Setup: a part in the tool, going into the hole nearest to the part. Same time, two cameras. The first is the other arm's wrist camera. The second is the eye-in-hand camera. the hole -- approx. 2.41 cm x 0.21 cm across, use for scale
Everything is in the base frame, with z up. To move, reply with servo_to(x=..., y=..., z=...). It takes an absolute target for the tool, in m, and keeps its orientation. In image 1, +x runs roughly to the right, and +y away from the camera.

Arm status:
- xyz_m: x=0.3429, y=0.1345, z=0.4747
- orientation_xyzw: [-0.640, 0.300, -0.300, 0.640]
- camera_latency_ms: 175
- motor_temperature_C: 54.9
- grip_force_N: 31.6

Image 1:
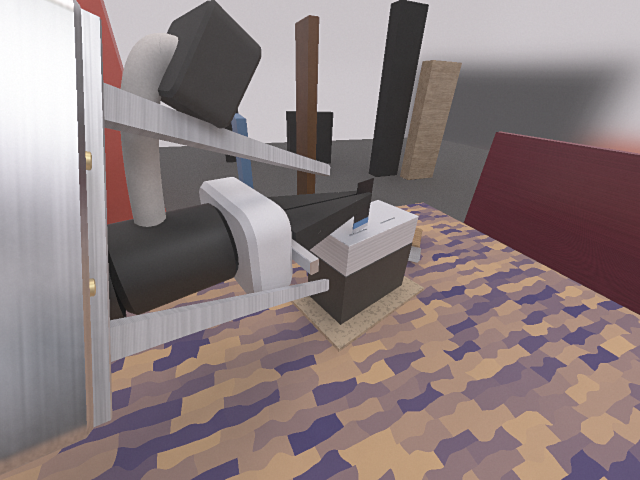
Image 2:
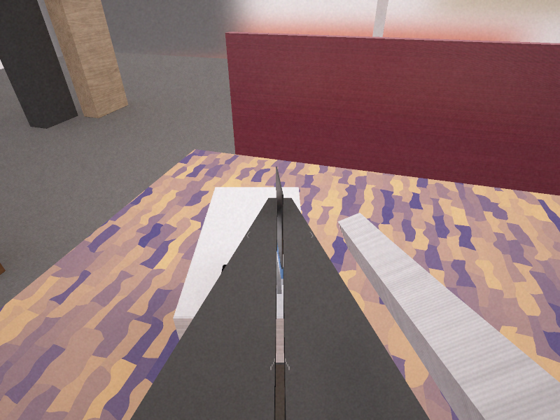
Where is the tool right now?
x=0.3429, y=0.1345, z=0.4747
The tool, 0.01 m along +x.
servo_to(x=0.3529, y=0.1345, z=0.4747)
